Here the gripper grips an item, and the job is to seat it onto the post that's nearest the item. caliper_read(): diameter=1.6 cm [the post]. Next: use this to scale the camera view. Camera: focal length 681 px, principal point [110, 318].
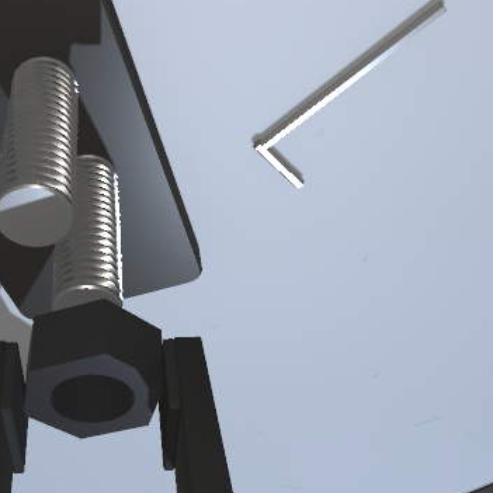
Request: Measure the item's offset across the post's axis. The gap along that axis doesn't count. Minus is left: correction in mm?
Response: -1.2 mm
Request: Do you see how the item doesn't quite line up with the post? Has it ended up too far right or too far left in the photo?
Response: It's ended up too far right.
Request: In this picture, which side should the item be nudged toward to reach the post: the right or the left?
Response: It should be nudged toward the left.
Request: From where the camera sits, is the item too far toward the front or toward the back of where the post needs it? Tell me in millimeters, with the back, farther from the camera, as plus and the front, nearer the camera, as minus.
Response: -1.4 mm
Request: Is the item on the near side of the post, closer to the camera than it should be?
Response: Yes
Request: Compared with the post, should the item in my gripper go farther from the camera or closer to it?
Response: It should go farther from the camera.
